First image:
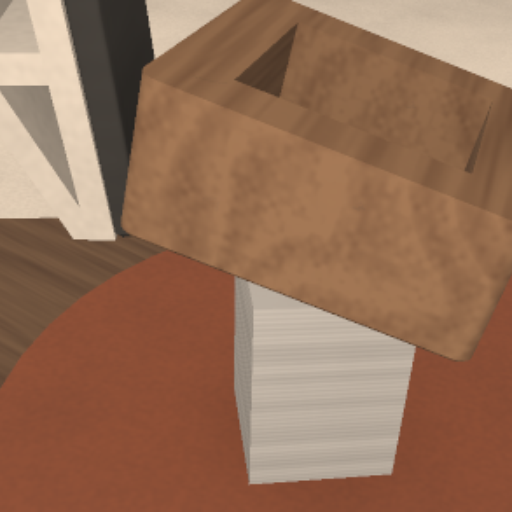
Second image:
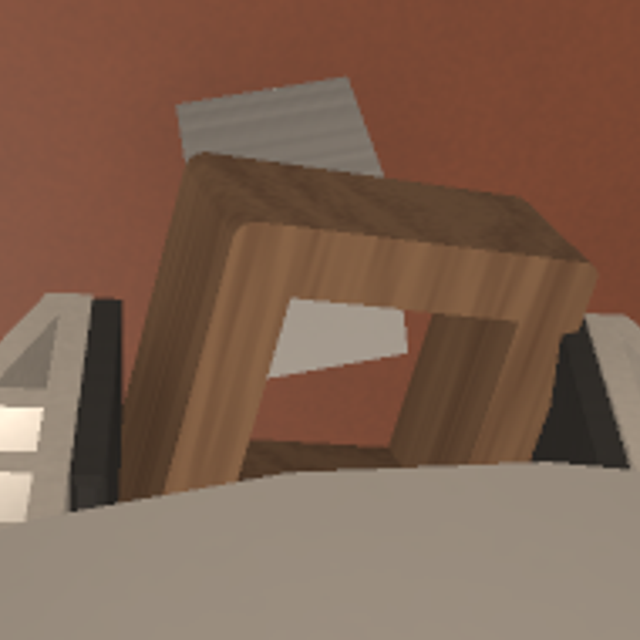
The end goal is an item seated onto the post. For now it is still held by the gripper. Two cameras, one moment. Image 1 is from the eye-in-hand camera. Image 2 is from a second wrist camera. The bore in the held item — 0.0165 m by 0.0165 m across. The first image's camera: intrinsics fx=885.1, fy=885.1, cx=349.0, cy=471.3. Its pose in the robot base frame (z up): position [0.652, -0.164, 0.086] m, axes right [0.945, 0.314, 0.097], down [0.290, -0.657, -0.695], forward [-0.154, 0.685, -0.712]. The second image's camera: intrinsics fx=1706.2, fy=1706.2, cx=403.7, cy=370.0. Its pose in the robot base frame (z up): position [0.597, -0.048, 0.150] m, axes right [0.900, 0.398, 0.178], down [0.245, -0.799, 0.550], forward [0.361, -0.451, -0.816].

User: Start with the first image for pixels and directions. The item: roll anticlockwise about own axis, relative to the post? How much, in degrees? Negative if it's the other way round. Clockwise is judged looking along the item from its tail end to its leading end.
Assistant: -24.1
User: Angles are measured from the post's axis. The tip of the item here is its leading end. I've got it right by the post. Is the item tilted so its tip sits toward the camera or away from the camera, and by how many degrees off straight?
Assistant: Tip toward the camera, 3.4°
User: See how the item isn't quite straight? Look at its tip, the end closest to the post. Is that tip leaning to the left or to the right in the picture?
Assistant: Left
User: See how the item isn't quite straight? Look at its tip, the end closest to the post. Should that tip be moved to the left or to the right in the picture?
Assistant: Right
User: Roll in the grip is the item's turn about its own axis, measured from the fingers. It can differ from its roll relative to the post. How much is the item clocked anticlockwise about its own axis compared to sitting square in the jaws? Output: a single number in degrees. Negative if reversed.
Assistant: -12.5
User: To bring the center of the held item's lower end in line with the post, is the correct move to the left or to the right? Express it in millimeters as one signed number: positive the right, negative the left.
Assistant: 0
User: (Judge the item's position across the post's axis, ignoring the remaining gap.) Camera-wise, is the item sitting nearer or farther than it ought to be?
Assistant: nearer
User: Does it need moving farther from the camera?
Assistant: Yes.
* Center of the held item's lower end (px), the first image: (334, 225)
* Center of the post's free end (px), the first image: (325, 258)
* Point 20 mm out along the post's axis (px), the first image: (348, 5)
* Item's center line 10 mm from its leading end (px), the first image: (372, 103)
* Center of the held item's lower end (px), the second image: (317, 341)
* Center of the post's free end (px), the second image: (305, 291)
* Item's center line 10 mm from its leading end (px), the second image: (367, 413)
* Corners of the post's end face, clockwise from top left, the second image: (195, 225), (389, 191), (407, 353), (225, 386)
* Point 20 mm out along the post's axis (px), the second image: (347, 454)
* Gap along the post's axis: 4 mm
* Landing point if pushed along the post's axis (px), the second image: (309, 311)
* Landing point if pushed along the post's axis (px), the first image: (330, 269)
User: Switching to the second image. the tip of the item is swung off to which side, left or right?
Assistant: left
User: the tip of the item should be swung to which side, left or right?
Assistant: right
